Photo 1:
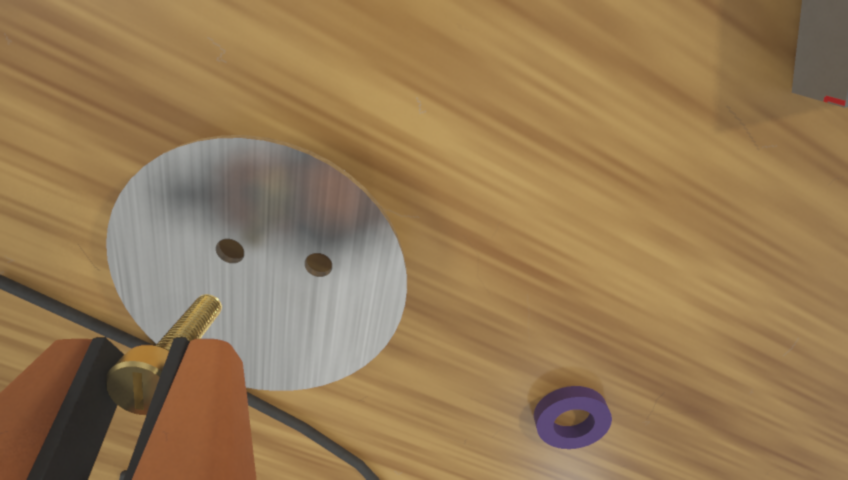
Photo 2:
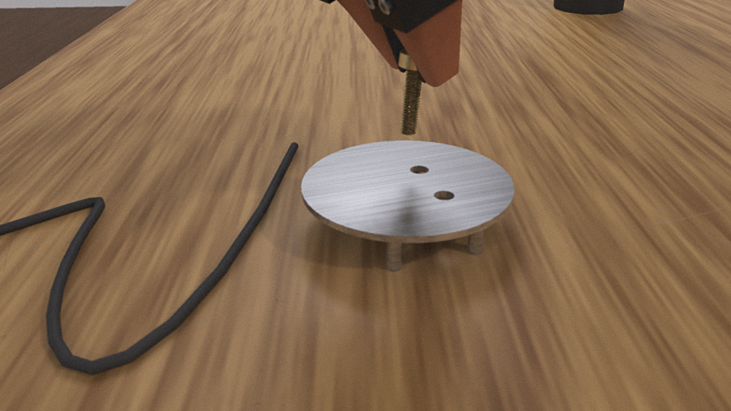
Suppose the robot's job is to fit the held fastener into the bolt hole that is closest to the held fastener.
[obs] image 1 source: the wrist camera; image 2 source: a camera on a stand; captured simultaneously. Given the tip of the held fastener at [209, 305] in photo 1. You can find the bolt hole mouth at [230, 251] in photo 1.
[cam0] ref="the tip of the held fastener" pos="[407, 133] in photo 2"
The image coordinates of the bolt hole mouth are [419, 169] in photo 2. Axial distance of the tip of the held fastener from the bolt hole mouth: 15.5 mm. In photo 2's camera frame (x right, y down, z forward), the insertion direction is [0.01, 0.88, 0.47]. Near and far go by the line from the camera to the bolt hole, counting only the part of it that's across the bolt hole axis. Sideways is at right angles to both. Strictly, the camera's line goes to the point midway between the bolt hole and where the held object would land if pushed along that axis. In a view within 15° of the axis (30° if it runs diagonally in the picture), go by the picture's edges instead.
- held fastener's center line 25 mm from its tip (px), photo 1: [151, 375]
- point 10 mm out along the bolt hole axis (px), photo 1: [214, 272]
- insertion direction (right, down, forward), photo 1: [0.00, -0.48, 0.88]
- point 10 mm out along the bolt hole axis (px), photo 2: [420, 144]
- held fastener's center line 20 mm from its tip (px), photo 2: [413, 78]
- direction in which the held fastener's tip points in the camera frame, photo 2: [-0.08, 0.90, 0.43]
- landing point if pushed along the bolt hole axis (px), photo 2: [407, 172]
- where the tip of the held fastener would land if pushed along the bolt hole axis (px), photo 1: [233, 269]
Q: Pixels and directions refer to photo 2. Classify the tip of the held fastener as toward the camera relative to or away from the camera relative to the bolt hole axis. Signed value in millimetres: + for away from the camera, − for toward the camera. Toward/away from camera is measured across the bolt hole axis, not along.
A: -3
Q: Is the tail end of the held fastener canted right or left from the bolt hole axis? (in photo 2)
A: right
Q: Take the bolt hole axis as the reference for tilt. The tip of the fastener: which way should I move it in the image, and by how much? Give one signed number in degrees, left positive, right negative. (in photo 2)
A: -5°
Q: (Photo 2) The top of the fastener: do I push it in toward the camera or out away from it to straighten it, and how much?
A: In toward the camera, 3 degrees
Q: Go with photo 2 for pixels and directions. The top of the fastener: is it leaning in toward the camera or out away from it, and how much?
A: Out away from the camera, 3 degrees
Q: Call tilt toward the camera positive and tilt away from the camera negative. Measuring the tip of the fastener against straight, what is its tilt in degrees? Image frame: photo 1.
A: -5°
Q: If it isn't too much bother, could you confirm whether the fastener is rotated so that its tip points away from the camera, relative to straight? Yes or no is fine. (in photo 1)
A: Yes
